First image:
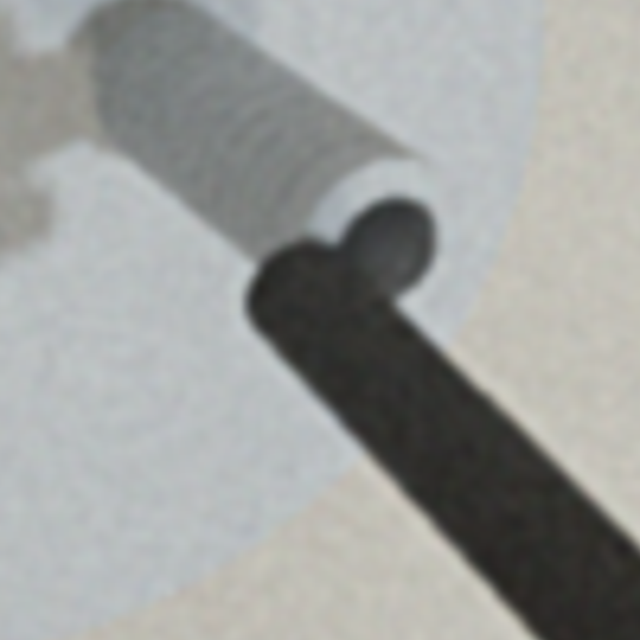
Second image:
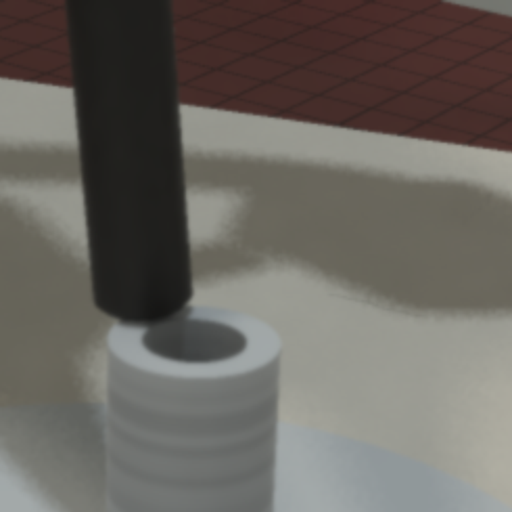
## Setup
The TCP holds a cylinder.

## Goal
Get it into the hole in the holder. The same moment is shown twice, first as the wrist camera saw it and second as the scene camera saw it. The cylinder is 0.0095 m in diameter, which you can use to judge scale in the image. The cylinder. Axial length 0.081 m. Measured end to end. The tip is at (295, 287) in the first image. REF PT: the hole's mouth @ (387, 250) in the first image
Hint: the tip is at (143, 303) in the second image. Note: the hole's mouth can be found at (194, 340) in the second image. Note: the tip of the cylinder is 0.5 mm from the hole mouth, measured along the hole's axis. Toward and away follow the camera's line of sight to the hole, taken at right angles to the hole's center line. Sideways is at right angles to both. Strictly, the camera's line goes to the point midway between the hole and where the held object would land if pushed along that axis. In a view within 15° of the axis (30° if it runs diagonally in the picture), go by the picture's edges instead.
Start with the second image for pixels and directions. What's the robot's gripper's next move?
Tilt the cylinder's tail end 5.2° right, pivoting on its tip. Move the cylinder 5 mm right and 7 mm to the near side. Then push it straight in.
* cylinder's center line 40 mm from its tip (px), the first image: (571, 574)
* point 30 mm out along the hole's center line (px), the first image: (598, 409)
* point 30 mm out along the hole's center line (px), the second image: (202, 24)
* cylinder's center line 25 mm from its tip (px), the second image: (122, 49)
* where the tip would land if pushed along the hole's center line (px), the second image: (143, 308)
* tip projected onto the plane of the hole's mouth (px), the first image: (292, 284)
